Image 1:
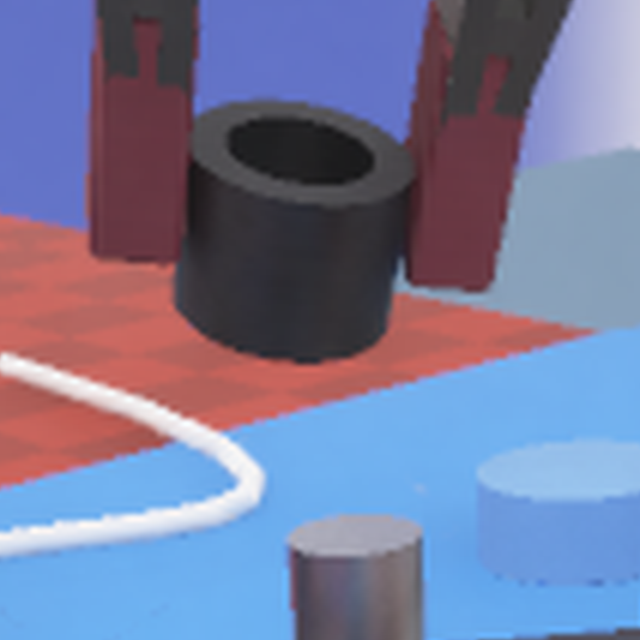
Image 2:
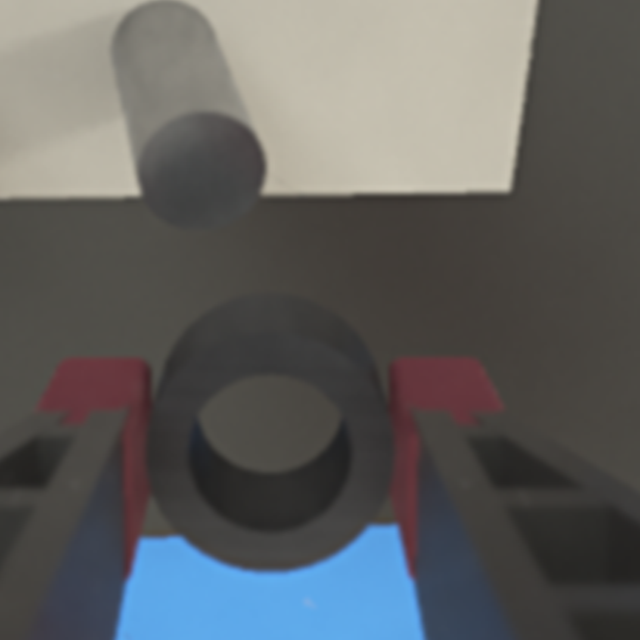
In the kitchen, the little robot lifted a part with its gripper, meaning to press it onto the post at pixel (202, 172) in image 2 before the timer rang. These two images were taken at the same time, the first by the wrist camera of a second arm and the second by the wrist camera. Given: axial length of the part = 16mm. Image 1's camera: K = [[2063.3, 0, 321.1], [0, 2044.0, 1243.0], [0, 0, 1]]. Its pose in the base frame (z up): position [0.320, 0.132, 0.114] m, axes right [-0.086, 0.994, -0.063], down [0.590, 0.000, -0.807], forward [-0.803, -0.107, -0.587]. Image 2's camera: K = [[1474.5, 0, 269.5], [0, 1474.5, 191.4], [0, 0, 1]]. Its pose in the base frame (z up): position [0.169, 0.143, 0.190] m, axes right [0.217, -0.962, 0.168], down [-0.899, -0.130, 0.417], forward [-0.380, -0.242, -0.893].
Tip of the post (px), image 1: [354, 534]
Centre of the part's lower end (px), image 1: [280, 309]
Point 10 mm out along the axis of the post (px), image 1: [348, 432]
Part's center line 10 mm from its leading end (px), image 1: [293, 210]
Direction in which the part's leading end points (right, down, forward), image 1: [-0.14, 0.63, 0.77]
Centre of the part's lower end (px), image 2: [270, 401]
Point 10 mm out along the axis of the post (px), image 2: [215, 213]
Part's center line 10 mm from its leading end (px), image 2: [270, 434]
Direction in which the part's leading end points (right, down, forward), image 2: [0.00, -0.16, 0.99]
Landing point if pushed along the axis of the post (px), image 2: [242, 311]
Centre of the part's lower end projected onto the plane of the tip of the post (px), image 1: [293, 491]
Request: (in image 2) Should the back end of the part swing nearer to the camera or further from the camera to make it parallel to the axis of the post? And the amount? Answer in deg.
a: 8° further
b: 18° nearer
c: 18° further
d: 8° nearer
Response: c
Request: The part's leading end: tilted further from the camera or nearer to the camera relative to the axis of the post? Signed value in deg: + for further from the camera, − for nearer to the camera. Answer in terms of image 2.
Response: 18
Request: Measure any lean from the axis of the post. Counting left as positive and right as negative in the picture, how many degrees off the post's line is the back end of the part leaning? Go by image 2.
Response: 5°
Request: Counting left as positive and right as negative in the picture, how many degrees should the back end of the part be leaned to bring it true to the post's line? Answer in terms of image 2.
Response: -5°
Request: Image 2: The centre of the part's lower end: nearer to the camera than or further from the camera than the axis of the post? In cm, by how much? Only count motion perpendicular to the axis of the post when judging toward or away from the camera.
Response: Further, 1.8 cm
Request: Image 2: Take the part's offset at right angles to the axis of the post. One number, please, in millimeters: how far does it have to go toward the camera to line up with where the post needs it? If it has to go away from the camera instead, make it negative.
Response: +18 mm
